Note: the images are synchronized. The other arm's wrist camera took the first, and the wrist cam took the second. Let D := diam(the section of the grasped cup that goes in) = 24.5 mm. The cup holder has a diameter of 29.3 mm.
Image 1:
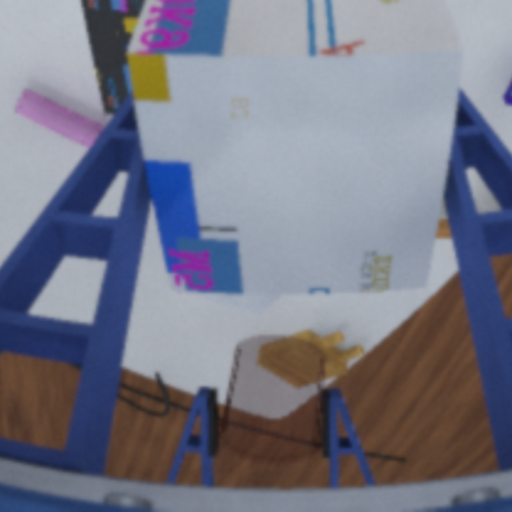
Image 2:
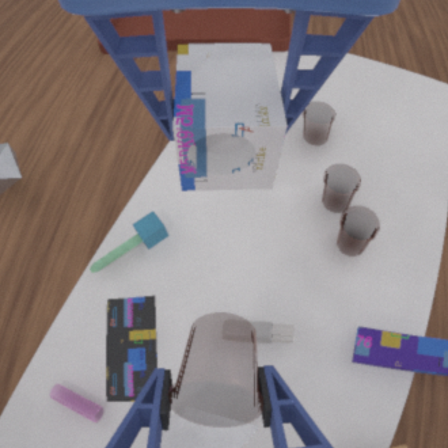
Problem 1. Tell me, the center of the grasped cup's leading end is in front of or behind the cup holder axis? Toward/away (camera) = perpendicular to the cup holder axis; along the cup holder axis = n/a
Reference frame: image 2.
behind

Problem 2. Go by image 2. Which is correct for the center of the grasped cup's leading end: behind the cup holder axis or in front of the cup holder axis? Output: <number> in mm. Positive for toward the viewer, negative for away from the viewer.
-10.8

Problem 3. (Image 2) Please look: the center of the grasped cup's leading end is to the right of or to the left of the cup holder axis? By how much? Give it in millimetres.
left, 2.4 mm

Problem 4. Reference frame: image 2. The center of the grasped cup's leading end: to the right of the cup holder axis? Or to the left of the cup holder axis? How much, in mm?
left, 2.4 mm

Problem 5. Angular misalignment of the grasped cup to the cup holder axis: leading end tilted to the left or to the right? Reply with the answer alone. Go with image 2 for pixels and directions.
right

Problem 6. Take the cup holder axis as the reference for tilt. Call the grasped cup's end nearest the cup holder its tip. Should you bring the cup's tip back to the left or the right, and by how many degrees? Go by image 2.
The left, 6°

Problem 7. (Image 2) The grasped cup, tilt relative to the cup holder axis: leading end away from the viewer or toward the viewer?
away
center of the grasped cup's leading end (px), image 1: (280, 353)
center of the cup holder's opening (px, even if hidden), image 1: (281, 222)
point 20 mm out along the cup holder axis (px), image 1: (283, 279)
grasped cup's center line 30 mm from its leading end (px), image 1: (269, 433)
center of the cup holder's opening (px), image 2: (221, 155)
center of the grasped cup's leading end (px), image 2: (223, 335)
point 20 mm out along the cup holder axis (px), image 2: (223, 195)
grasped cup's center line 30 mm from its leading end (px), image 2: (215, 404)
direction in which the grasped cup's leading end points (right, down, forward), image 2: [0.10, -0.49, 0.87]
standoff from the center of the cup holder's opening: 72.9 mm
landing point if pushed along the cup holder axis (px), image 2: (217, 170)
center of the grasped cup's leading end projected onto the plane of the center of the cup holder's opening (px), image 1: (272, 184)

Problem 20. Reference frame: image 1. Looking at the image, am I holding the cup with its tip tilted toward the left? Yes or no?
No
